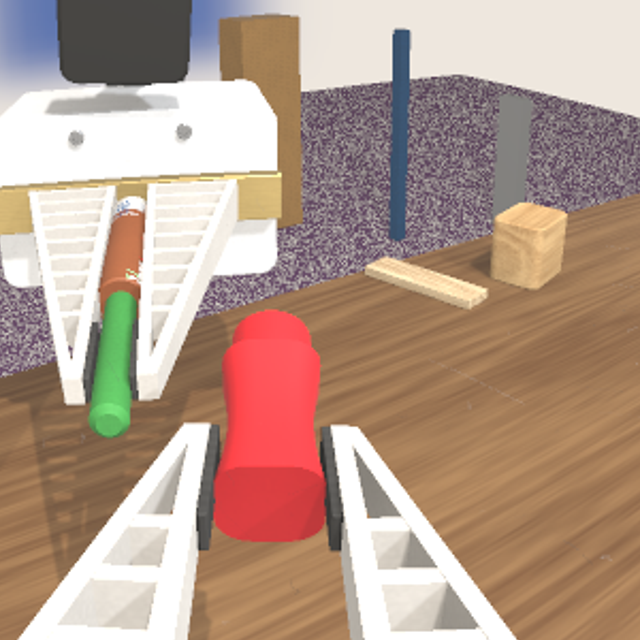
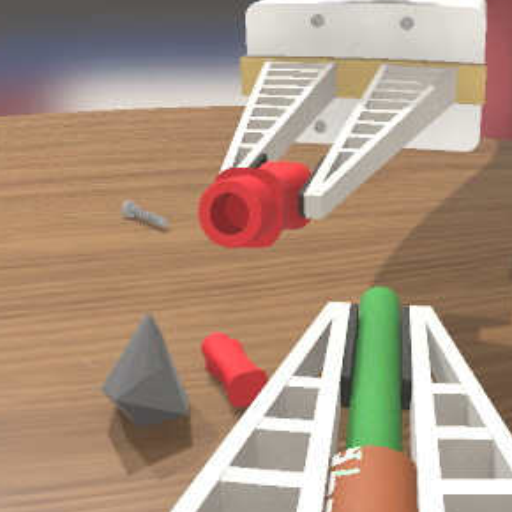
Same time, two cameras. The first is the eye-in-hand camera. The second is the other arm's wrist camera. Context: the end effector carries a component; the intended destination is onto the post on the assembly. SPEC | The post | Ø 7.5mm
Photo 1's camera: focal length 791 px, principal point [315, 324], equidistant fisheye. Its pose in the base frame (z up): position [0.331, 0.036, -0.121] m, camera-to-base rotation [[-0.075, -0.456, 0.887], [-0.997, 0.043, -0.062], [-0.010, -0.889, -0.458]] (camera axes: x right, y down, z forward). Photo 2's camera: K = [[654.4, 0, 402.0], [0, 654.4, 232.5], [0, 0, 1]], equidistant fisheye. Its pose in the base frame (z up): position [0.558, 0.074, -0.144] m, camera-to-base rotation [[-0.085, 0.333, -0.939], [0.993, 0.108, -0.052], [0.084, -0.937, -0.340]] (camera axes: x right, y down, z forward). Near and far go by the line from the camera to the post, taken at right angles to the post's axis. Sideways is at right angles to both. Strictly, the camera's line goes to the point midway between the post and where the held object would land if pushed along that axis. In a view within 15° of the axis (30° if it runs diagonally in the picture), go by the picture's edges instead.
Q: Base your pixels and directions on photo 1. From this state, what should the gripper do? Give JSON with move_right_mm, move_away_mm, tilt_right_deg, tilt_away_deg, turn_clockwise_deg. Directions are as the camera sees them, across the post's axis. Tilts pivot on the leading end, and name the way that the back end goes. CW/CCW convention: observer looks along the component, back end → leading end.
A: {"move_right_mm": -28.9, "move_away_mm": 16.0, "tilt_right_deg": 7, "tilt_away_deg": -11, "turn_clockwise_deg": 0}
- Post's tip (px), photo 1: [108, 425]
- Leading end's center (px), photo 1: [271, 340]
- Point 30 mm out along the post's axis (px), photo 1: [99, 538]
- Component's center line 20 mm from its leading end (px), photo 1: [270, 425]
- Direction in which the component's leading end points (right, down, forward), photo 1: [-0.03, -0.61, 0.79]
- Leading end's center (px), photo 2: [229, 213]
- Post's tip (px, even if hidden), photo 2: [380, 301]
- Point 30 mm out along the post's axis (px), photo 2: [382, 244]
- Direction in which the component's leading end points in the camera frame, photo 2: [-0.11, 0.15, -0.98]
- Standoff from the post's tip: 1.5 mm
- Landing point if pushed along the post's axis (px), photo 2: [227, 216]
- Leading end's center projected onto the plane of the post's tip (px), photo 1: [270, 336]
